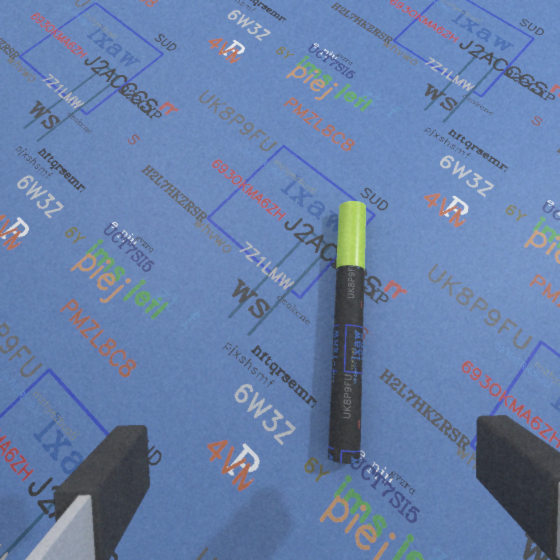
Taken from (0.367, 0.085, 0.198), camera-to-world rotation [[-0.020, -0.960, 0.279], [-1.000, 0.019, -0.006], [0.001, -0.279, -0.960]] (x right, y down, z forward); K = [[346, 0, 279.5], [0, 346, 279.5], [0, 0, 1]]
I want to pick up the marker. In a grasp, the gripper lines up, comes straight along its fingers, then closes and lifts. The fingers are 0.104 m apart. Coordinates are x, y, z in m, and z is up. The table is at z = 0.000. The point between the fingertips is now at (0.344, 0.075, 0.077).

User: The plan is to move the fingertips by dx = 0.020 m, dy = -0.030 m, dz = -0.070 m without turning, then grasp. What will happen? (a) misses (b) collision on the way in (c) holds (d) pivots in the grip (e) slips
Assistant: c

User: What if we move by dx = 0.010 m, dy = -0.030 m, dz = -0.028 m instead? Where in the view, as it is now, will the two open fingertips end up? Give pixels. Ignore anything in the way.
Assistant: (251, 413) and (507, 406)
